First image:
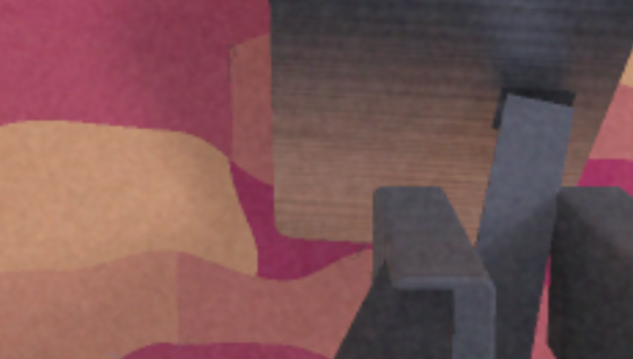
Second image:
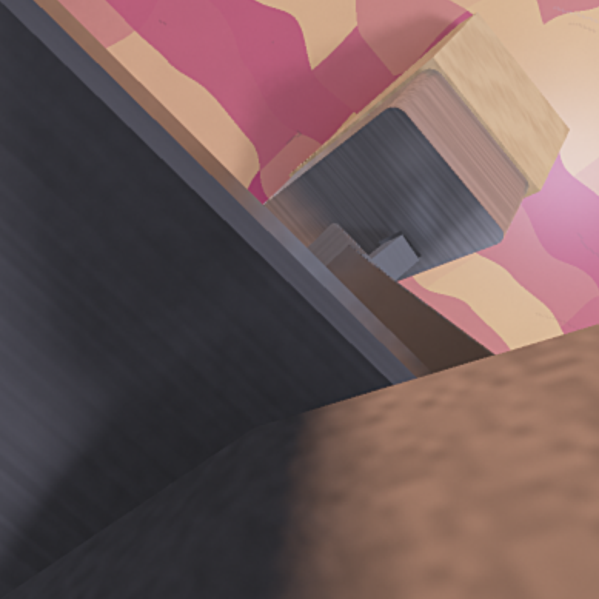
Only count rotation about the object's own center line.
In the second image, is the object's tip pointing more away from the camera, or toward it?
Away
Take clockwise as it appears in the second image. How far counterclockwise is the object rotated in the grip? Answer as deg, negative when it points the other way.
+1
